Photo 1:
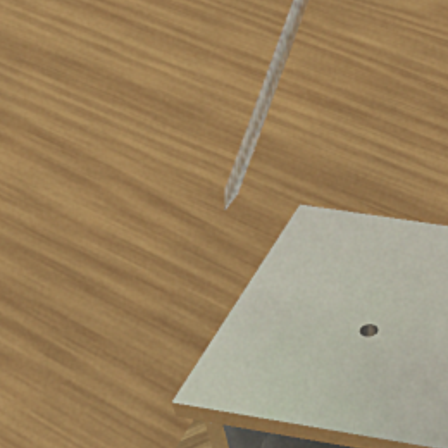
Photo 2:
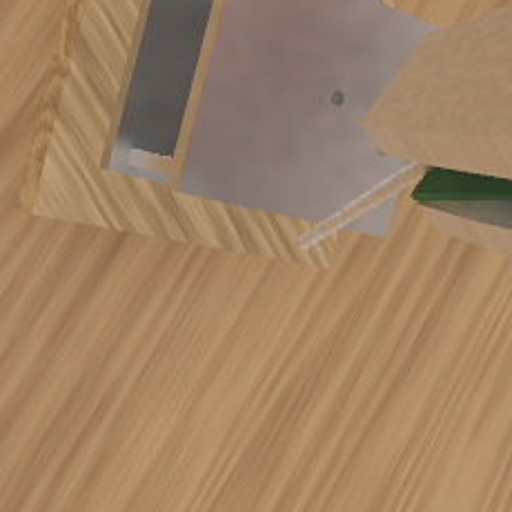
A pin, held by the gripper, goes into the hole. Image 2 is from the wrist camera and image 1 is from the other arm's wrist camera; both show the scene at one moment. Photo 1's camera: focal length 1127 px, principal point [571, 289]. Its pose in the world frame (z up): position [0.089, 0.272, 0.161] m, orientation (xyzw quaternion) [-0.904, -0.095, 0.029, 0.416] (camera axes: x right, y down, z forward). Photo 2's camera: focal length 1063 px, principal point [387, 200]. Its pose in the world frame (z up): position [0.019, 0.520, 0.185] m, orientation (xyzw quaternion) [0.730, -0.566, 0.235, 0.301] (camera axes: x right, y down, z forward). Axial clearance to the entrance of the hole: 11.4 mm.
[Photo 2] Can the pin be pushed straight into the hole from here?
Not yet. Swing the pin's tail end 19° toward the bottom of the picture and 26° to the far side, pivoting on its tip. Shift the pin 26.6 mm toward the top of the picture and 11.1 mm to the far side. Then slide it straight in.
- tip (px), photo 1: [224, 209]
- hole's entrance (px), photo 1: [368, 330]
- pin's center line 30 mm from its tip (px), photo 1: [288, 35]
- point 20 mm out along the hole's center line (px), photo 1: [356, 229]
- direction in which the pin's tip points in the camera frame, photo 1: [-0.41, 0.87, 0.28]
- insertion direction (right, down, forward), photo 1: [-0.03, 0.76, 0.65]
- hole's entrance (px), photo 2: [337, 98]
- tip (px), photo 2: [297, 246]
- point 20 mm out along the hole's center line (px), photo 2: [415, 111]
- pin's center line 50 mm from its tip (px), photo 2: [415, 170]
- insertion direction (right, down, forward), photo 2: [-0.68, -0.17, 0.71]
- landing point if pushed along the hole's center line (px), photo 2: [256, 233]
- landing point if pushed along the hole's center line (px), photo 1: [236, 264]
